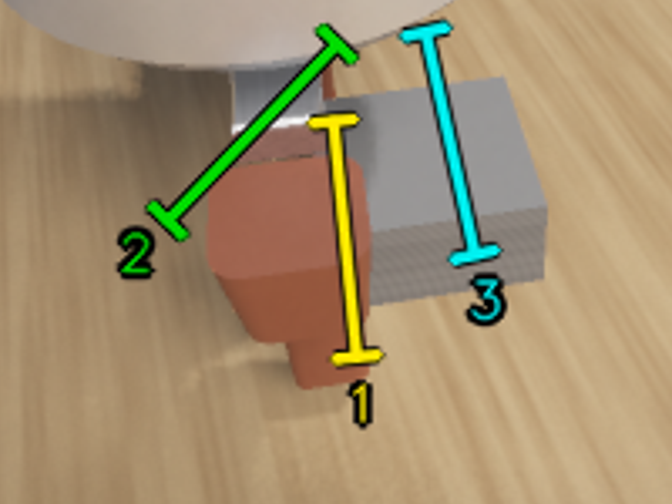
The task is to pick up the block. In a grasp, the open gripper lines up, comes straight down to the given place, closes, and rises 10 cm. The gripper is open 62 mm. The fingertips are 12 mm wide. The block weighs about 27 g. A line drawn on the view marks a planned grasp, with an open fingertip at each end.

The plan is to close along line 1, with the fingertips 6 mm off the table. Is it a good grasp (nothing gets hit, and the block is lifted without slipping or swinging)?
Yes.
